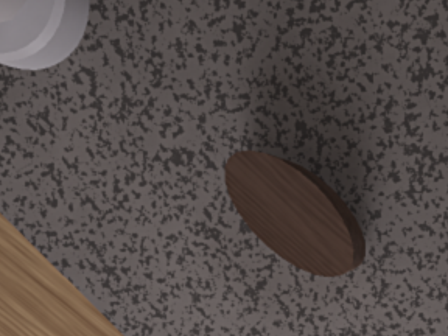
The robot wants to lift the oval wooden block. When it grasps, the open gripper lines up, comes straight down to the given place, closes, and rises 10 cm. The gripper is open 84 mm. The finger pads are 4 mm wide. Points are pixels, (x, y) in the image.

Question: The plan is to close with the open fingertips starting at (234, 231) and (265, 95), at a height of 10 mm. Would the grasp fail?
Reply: Yes
